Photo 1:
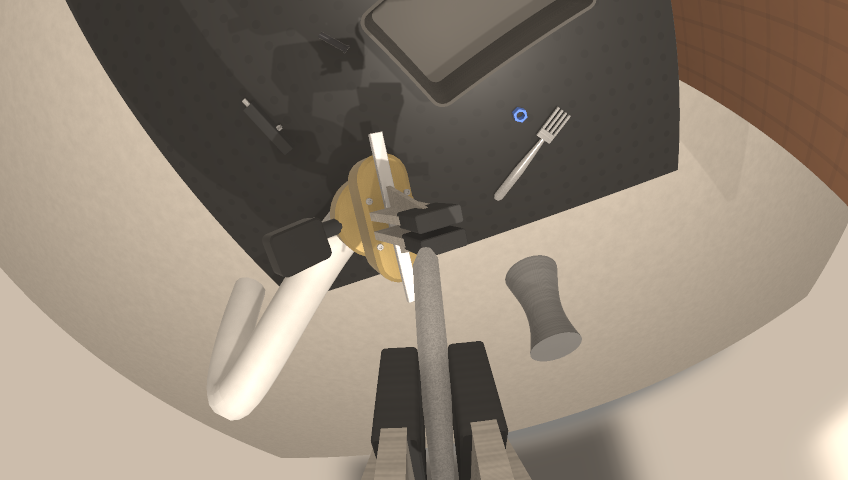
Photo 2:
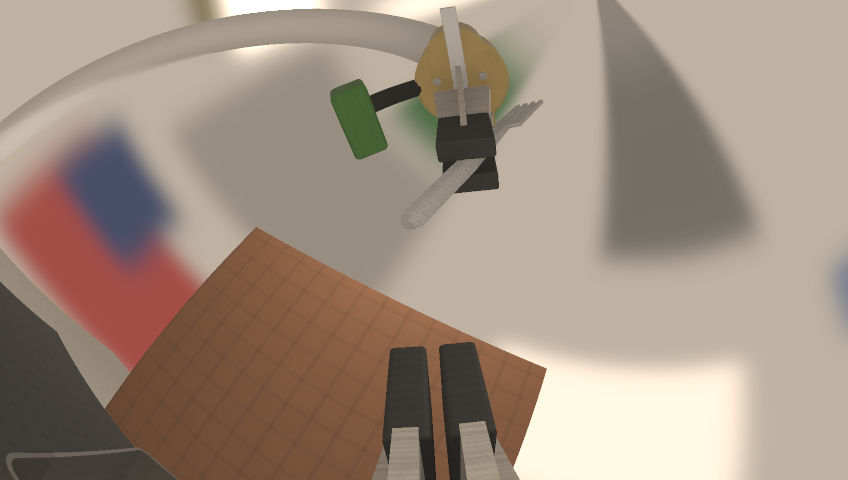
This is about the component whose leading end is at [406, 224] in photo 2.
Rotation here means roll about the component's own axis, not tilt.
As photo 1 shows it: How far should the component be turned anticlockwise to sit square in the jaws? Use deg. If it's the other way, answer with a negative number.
19.1
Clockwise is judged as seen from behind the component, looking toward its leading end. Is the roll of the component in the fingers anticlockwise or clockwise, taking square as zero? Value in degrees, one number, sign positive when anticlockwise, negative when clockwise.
-19.1
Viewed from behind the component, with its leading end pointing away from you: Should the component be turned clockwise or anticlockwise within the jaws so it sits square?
anticlockwise
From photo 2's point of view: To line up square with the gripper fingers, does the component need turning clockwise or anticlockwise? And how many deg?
clockwise, 19.1 deg
